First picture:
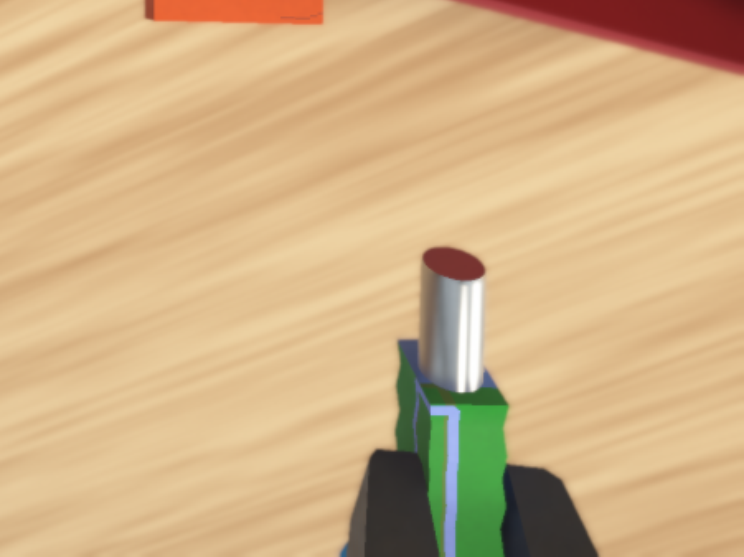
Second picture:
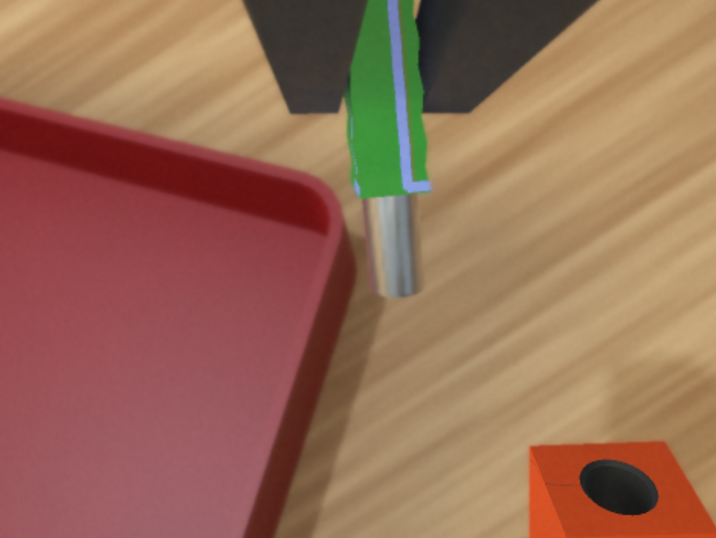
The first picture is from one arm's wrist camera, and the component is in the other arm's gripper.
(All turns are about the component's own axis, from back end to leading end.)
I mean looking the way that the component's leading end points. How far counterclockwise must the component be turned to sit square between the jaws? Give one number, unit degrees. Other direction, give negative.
1
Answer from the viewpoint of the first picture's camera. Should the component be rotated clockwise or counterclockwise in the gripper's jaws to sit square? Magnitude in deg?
1 degree clockwise
